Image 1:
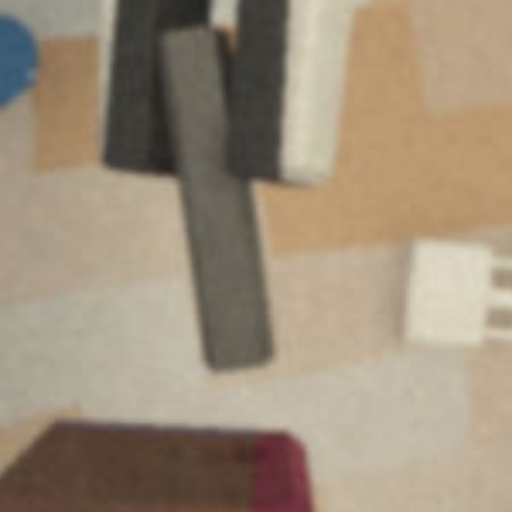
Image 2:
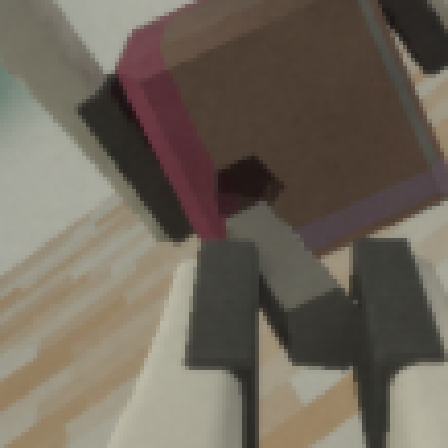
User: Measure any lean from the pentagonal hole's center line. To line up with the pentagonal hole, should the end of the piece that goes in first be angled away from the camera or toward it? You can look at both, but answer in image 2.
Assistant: toward
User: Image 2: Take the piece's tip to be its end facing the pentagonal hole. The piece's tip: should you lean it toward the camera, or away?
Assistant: toward
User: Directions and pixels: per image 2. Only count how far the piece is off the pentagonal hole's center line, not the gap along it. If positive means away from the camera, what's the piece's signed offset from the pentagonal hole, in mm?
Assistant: +2.3 mm
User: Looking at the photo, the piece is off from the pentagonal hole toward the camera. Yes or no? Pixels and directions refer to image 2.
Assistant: No
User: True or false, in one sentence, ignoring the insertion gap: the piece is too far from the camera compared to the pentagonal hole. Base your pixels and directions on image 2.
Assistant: True, it is too far from the camera.
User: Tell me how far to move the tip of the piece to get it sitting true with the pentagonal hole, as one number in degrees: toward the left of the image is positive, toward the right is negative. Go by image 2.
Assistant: -8.0°
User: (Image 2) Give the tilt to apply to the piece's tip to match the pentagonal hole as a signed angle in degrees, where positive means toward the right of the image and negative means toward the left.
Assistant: +8.0°
